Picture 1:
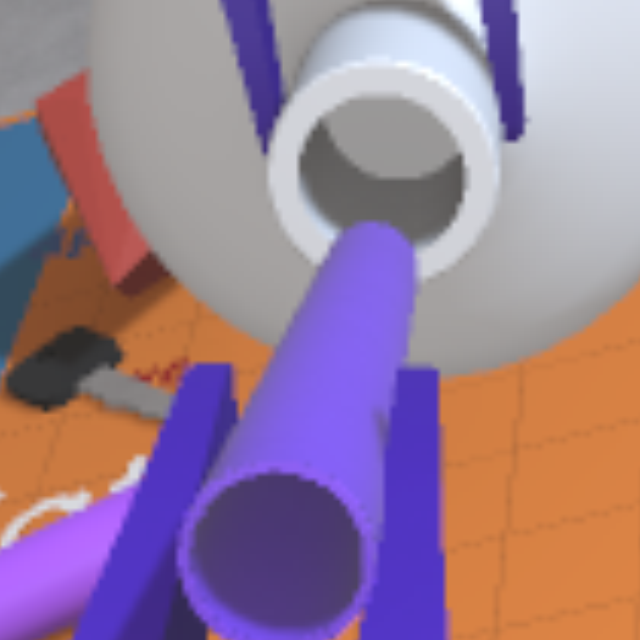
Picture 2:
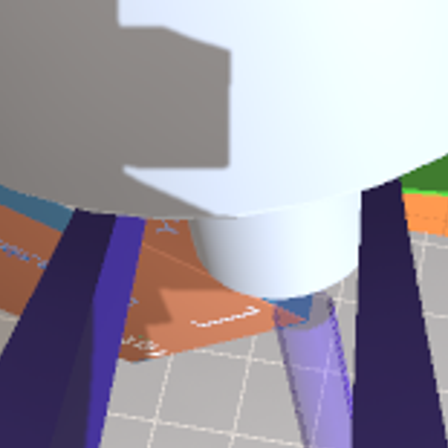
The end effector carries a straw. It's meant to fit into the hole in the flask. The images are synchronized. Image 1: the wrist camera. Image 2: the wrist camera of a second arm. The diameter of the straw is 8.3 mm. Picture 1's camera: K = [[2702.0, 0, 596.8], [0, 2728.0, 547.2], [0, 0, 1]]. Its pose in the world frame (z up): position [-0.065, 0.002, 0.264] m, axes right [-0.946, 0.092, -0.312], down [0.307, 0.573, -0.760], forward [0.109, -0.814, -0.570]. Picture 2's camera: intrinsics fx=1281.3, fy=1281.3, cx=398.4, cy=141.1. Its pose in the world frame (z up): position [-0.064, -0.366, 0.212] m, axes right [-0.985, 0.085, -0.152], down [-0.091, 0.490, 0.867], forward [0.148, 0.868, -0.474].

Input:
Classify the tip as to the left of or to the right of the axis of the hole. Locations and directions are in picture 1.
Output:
Right

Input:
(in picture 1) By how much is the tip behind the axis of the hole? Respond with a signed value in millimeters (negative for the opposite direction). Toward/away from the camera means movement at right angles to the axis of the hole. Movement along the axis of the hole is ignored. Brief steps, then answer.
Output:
Picture 1: tip at (371, 270), hole at (381, 177)
Picture 2: tip at (303, 309), hole at (286, 225)
Let g be the gap along the axis, d the offset away from picture 1's camera, and s the offset to the right in picture 1
s ≈ 0.9 mm
In picture 1 it looks 8.0 mm out along the axis: 0.26 g + 0.97 d - 0.01 s = 8.0
In picture 2 it looks 11.4 mm out along the axis: 0.64 g - 0.75 d - 0.16 s = 11.4
Solving: g = 21.1 mm, d = 2.6 mm
Answer: 2.6

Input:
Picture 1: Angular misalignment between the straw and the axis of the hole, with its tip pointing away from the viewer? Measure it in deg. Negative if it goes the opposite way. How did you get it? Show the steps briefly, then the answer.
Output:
Tip at (371, 270)
50 mm back along its center line: (349, 338)
If it were straight, that would be at (328, 470)
The difference has a component of 128.9 px toward the viewer
At about 13.48 px/mm, that's 128.9 / 13.48 = 9.6 mm
Its back end leans asin(9.6 / 50) = 11° that way, so its tip points away from the viewer
Answer: 11

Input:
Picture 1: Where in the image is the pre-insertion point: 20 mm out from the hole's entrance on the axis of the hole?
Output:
(368, 234)

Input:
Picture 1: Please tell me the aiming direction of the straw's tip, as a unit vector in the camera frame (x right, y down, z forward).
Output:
[-0.05, -0.19, 0.98]

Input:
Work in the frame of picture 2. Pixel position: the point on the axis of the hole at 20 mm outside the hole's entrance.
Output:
(302, 321)

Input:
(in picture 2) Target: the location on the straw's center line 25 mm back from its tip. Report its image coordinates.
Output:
(330, 433)

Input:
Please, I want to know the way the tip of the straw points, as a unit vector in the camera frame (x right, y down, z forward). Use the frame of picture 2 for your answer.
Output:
[-0.11, -0.80, -0.59]

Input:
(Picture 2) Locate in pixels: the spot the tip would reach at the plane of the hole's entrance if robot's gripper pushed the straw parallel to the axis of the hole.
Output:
(285, 207)

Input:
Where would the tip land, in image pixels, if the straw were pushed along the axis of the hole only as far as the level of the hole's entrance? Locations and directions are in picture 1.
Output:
(385, 207)

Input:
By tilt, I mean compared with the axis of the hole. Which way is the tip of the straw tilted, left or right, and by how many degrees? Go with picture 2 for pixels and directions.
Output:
Left, 2 degrees

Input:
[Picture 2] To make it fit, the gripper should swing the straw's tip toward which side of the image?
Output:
Right

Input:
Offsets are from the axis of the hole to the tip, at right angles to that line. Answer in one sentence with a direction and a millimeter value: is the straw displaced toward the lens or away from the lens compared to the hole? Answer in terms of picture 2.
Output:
It is displaced 2.9 mm away from the lens.
